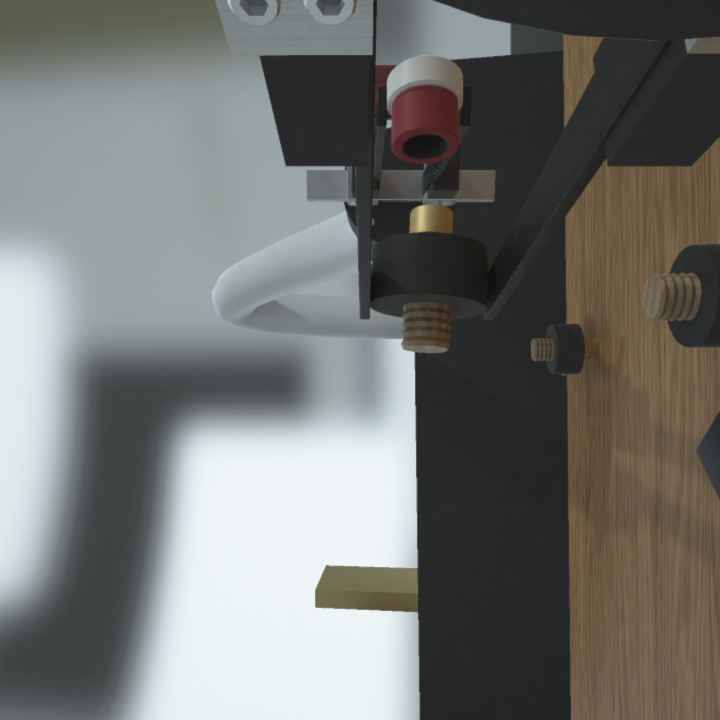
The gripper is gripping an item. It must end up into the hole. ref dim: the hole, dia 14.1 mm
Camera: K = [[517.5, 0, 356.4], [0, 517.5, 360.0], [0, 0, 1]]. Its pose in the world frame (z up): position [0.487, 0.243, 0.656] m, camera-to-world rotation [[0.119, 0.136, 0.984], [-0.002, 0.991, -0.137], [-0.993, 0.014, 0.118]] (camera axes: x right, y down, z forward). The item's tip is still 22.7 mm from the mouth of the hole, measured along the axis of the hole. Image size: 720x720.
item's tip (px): (431, 212)
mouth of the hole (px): (425, 147)
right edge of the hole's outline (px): (446, 146)
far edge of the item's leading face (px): (431, 220)
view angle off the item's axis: 67 degrees
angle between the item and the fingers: 99 degrees
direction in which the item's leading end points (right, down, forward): [0.06, -0.99, 0.11]
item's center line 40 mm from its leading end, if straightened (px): (433, 335)
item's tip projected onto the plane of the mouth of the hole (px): (430, 146)
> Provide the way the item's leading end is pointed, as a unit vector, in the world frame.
[-0.01, -1.00, -0.06]
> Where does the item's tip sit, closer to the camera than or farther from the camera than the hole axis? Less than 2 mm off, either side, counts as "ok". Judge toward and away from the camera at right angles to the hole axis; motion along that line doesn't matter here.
ok
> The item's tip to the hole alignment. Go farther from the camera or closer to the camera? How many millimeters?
farther, 0.2 mm
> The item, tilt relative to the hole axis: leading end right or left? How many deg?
right, 3 degrees
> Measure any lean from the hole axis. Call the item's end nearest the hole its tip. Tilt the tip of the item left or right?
Left
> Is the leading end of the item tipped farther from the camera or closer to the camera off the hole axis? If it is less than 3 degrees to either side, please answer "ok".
ok
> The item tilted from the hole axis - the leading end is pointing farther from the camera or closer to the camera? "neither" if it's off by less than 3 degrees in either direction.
neither
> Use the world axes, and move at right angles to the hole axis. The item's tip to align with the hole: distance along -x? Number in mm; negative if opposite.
-0.3
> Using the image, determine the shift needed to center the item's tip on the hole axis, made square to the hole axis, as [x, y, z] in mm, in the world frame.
[0.3, 0.0, 1.9]
